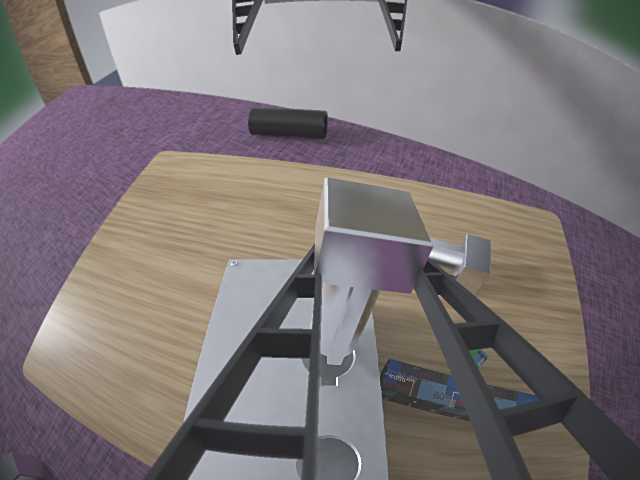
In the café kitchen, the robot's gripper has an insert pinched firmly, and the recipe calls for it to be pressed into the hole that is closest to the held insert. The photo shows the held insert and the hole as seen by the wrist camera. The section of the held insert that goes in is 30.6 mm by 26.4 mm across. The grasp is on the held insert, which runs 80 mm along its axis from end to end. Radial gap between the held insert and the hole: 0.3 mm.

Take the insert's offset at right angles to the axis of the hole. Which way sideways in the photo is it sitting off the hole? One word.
right
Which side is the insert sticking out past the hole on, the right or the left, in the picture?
right
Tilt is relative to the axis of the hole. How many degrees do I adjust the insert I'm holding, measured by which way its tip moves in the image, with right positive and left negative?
11°
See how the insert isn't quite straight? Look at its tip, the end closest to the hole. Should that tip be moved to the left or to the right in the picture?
Right
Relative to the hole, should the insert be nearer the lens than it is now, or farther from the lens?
Nearer
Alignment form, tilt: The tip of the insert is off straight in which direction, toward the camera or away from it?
The tip is off straight by 2° toward the camera.
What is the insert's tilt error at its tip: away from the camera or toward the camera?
The tip is off by 2° toward the camera.
